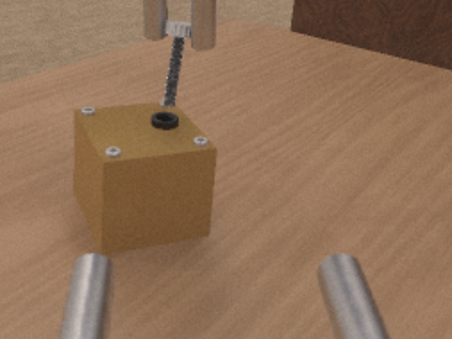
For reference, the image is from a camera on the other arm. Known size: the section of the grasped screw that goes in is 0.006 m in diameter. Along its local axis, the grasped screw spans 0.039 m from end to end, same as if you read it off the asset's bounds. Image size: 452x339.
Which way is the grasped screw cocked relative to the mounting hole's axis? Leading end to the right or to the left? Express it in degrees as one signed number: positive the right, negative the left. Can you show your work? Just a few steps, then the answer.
Leading end at (168, 105)
30 mm back along its center line: (178, 42)
If it were straight, that would be at (172, 43)
The difference has a component of 6.3 px to the right
At about 2.22 px/mm, that's 6.3 / 2.22 = 2.8 mm
Its back end leans asin(2.8 / 30) = 5° that way, so its leading end points to the left
Answer: -5
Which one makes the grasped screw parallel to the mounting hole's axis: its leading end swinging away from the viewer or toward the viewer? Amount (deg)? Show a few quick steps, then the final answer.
If it were straight, the grasped screw would be seen about 67° from end-on
It's seen about 76° from end-on
Its back end leans 76 - 67 = 9° away from the viewer, so its leading end points toward the viewer
Answer: Away, 9°
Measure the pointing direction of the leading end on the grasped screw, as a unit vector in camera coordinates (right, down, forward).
[-0.15, 0.98, 0.15]
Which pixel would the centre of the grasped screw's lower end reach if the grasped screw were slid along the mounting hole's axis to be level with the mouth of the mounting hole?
(167, 115)
